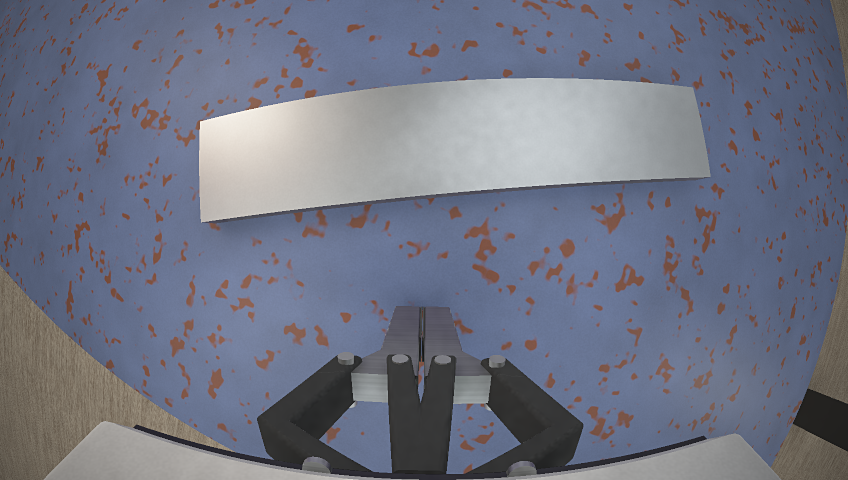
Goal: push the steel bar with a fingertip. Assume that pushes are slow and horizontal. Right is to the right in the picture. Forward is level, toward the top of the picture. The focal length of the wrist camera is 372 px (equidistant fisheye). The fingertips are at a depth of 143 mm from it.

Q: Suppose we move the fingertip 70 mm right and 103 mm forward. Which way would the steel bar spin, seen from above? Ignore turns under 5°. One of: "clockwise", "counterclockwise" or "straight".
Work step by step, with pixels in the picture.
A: The push goes from [422, 317] to [580, 75].
In the picture, it goes mostly up.
The center of mass is at [470, 137].
The push's line passes right of the center of mass.
Pushing up, right of the center of mass, turns it counterclockwise.
Answer: counterclockwise
